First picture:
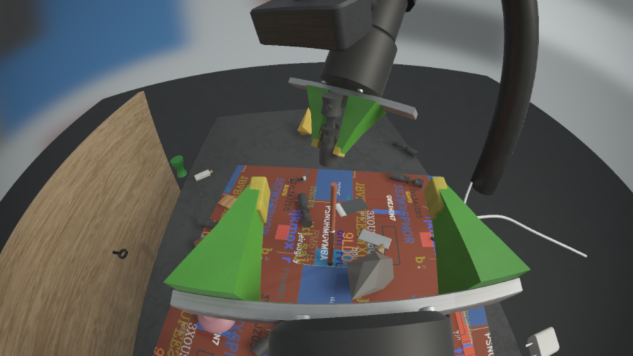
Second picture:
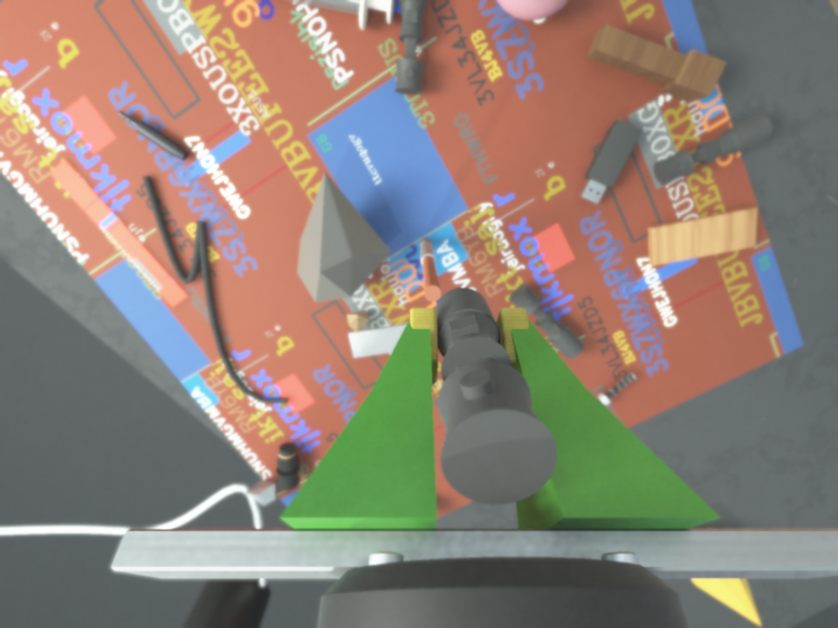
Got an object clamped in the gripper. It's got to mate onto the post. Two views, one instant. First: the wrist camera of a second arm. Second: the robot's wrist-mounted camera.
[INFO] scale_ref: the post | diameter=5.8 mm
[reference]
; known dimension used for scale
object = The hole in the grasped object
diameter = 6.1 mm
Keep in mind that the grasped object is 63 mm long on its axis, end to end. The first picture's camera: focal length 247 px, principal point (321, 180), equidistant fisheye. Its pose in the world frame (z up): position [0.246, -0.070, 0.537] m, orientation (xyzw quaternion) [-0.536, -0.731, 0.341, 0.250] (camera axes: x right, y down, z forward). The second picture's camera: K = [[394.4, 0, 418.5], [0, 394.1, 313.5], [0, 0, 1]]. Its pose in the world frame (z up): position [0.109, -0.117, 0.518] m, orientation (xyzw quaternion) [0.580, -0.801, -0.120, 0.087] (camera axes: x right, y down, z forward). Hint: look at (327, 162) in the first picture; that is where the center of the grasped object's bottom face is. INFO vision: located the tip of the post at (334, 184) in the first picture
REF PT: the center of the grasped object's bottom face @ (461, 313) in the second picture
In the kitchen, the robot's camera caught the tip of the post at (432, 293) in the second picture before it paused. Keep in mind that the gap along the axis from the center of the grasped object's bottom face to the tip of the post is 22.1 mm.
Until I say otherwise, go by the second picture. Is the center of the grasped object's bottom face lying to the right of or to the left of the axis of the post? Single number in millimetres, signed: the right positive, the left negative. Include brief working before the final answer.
Leading end at (461, 313), post at (432, 293)
Gap along the axis ≈ 22.1 mm
Pushed straight on, it lands at (455, 294)
Its miss has a component of 22.6 px to the right
Scale that way ≈ 2.89 px/mm
Offset = 22.6 / 2.89 = 7.8 mm
=> 7.8

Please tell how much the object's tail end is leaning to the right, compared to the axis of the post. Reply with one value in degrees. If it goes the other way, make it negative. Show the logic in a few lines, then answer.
Leading end at (461, 313)
50 mm back along its center line: (485, 408)
If it were straight, that would be at (492, 397)
The difference has a component of 5.4 px to the left
At about 5.79 px/mm, that's 5.4 / 5.79 = 0.9 mm
Its tail end leans asin(0.9 / 50) = 1° that way, so its leading end points to the right
=> -1

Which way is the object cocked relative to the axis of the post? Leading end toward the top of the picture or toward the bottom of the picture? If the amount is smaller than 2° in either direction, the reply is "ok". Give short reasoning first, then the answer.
Leading end at (461, 313)
50 mm back along its center line: (485, 408)
If it were straight, that would be at (492, 397)
The difference has a component of 11.6 px toward the bottom of the picture
At about 5.15 px/mm, that's 11.6 / 5.15 = 2.3 mm
Its tail end leans asin(2.3 / 50) = 3° that way, so its leading end points toward the top of the picture
=> up
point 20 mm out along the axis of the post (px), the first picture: (334, 167)
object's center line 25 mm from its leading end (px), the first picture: (329, 137)
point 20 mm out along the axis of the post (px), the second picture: (434, 309)
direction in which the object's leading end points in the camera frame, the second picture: [0.02, -0.34, 0.94]
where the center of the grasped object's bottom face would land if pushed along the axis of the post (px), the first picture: (327, 181)

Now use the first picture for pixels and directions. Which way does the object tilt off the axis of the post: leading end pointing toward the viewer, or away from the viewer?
toward
